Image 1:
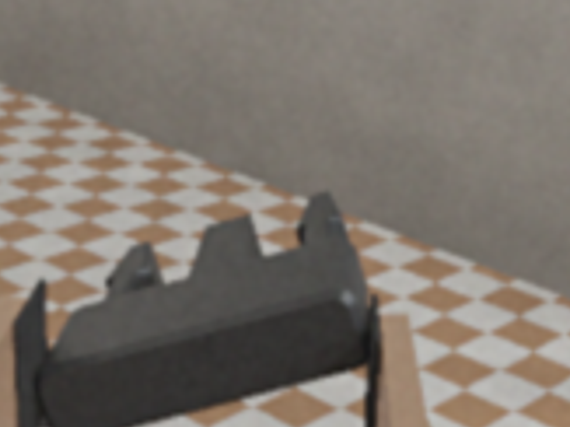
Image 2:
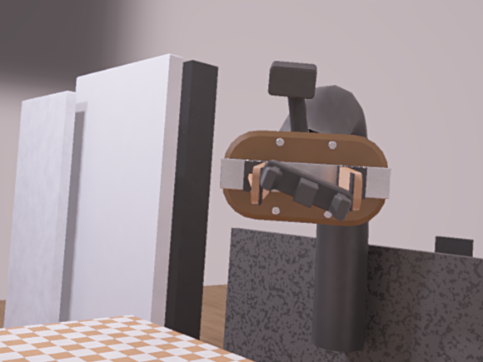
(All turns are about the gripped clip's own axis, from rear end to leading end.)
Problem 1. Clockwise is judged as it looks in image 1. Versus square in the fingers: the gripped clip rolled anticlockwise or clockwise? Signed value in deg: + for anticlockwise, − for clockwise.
19
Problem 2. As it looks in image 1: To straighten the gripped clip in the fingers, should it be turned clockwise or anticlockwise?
Clockwise
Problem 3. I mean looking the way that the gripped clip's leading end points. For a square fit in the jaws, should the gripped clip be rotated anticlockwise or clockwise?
Clockwise
